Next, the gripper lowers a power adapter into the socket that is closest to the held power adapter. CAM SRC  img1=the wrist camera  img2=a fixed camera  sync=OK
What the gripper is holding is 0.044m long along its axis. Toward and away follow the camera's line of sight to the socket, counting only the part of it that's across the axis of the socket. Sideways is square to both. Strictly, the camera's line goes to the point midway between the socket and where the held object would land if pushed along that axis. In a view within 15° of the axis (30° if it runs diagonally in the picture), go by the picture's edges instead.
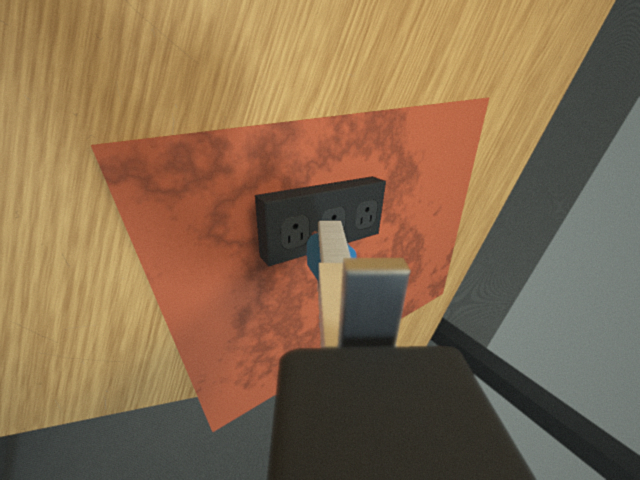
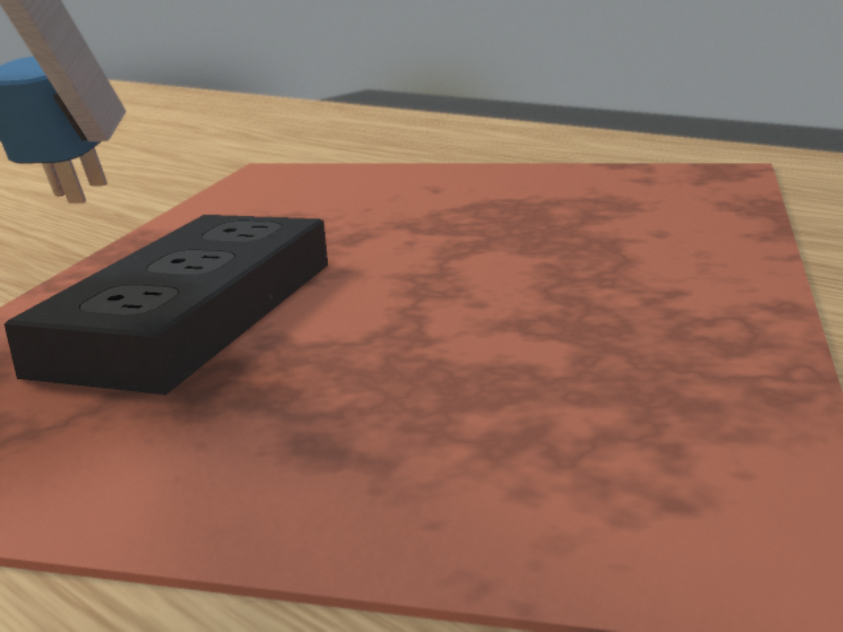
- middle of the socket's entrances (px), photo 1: (295, 232)
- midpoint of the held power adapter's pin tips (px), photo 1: (314, 241)
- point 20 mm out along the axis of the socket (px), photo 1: (307, 241)
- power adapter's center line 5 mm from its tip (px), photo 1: (317, 243)
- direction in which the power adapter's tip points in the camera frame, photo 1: [-0.36, -0.41, 0.84]
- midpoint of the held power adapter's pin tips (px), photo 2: (76, 194)
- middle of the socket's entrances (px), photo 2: (129, 299)
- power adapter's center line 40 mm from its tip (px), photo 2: (31, 78)
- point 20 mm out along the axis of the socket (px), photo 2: (119, 244)
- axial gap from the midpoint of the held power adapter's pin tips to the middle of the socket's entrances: 38.6 mm
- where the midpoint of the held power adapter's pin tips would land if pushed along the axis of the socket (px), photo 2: (97, 301)
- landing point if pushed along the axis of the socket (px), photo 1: (290, 222)
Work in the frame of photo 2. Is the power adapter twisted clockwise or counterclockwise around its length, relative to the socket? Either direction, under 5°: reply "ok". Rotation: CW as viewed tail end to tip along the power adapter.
ok
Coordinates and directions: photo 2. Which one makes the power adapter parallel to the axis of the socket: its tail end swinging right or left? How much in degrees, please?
right, 9°
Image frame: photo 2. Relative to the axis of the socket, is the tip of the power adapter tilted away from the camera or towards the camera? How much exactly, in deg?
away, 8°
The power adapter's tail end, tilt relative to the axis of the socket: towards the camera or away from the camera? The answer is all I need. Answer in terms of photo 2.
towards
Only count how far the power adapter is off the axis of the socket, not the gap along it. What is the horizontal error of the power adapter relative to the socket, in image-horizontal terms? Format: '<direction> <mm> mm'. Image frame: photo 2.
left 11.0 mm
